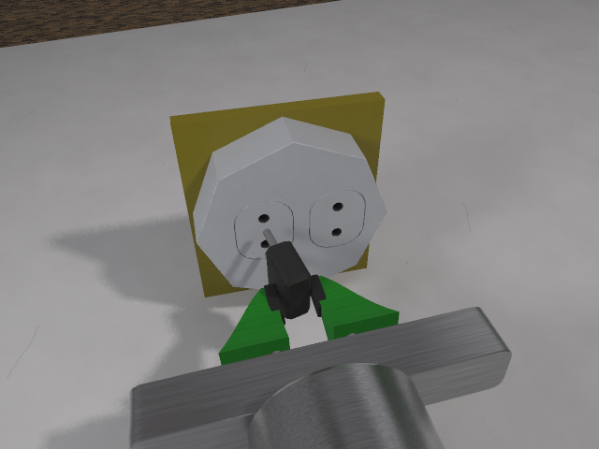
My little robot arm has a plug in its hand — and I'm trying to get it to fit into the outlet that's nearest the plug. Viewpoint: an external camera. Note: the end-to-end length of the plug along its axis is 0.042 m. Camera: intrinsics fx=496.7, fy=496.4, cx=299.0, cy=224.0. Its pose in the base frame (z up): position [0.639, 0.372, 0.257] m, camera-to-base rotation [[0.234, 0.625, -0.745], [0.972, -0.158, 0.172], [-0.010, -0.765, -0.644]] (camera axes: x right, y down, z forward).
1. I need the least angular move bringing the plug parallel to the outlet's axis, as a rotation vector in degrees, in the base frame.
[0, -8, -12]
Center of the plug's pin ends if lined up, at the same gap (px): [266, 238]
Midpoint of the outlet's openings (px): [264, 231]
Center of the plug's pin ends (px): [266, 241]
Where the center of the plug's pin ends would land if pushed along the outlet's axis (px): [265, 235]
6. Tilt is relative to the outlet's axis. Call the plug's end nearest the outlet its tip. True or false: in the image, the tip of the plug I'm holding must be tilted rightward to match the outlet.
True
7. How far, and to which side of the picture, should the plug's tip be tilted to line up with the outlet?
11° to the right
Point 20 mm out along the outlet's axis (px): [271, 255]
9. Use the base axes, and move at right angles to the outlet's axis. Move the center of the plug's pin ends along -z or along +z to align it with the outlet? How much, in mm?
+z, 3 mm
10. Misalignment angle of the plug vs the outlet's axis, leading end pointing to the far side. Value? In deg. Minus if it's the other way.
-10
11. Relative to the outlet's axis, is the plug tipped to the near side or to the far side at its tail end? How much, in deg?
Far side, 10°
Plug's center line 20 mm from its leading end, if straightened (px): [273, 266]
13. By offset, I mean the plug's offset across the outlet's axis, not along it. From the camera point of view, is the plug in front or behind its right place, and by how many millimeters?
Behind, 3 mm
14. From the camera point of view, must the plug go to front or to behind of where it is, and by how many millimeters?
To front, 3 mm
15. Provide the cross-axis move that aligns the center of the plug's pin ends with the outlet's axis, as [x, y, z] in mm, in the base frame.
[0.0, 0.0, 2.8]
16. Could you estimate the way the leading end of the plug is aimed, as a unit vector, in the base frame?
[-0.97, -0.21, 0.14]
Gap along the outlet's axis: 6 mm
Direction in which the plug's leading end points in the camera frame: [-0.43, -0.68, 0.59]
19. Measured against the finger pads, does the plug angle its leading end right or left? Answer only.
Left
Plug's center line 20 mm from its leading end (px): [281, 268]
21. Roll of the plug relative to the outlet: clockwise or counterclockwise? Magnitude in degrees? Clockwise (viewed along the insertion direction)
Counterclockwise, 2°
